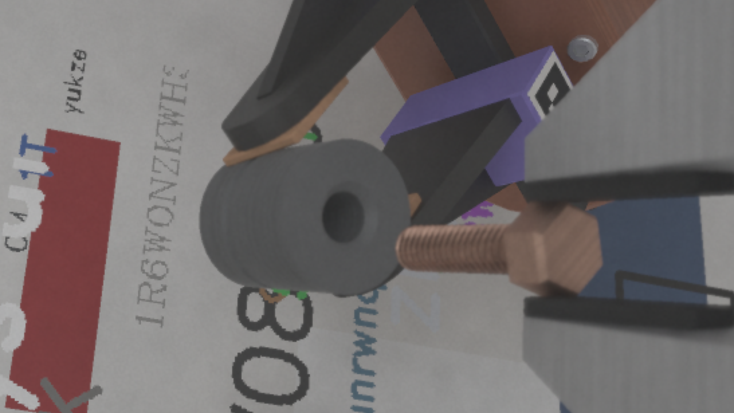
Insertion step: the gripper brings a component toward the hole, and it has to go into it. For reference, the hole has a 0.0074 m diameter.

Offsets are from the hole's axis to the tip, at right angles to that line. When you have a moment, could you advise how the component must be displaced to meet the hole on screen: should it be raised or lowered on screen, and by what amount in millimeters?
Raised, 4 mm
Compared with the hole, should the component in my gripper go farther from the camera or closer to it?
It should go closer to the camera.
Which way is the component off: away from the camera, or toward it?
away
